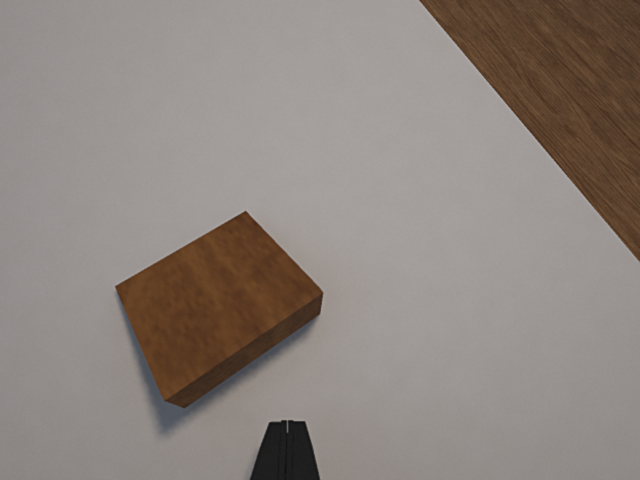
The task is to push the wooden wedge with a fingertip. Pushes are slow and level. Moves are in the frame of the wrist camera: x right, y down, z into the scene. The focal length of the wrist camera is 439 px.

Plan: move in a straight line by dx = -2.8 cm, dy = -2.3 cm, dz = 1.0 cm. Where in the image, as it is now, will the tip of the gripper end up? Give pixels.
[200, 343]

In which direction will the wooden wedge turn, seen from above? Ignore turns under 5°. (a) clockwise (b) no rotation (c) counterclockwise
a

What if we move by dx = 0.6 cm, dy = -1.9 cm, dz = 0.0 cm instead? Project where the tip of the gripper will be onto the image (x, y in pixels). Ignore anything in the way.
[306, 362]

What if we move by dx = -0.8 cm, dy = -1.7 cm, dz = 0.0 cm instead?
[259, 372]
